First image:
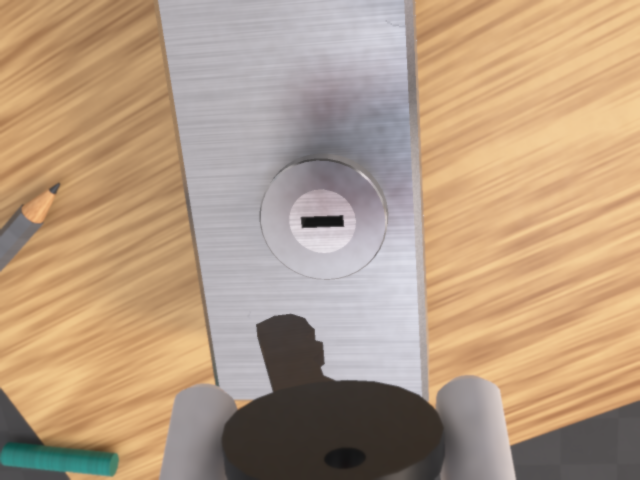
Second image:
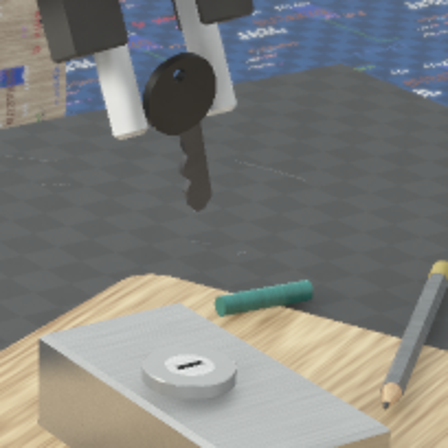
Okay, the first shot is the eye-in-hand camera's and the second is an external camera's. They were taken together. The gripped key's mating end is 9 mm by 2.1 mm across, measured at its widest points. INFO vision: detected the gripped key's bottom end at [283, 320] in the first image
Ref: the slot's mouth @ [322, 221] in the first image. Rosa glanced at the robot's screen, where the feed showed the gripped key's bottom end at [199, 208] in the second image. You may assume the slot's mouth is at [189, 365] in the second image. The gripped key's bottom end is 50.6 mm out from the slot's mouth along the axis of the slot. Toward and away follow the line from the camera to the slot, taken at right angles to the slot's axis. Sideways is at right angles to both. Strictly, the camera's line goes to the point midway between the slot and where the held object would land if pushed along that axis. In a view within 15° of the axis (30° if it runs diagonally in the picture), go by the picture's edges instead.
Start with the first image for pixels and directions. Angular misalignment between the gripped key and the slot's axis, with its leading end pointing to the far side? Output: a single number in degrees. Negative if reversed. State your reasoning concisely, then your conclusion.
Leading end at [283, 320]
30 mm back along its center line: [315, 399]
If it were straight, that would be at [237, 437]
The difference has a component of 54.2 px to the near side
At about 6.97 px/mm, that's 54.2 / 6.97 = 7.8 mm
Its tail end leans asin(7.8 / 30) = 15° that way, so its leading end points to the far side
=> +15

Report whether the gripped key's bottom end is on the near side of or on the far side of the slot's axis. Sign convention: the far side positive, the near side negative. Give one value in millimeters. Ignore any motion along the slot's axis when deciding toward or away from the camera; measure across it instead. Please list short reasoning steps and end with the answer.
The first image: leading end at [283, 320], slot at [322, 221]
The second image: leading end at [199, 208], slot at [189, 365]
Let g be the gap along the axis, d the offset away from the first image's camera, and s the offset to the right in the first image
s ≈ 0.0 mm
In the first image it looks 16.8 mm out along the axis: 0.36 g + 0.93 d = 16.8
In the second image it looks 45.3 mm out along the axis: 0.91 g + 0.41 d - 0.08 s = 45.3
Solving: g = 50.4 mm, d = -1.5 mm
=> -1.5

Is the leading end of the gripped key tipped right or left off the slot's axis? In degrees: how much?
Left, 13°
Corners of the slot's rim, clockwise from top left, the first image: [300, 216], [343, 215], [344, 226], [301, 228]
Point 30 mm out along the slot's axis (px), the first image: [300, 276]
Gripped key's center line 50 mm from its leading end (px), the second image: [174, 63]
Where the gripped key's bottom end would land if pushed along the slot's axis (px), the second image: [190, 367]
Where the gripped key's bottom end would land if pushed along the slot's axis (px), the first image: [324, 215]

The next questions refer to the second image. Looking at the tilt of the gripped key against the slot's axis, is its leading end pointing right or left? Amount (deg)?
Right, 10°

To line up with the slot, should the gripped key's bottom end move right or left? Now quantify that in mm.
Left, 0.3 mm

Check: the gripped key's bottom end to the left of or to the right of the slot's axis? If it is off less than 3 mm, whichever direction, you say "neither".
neither
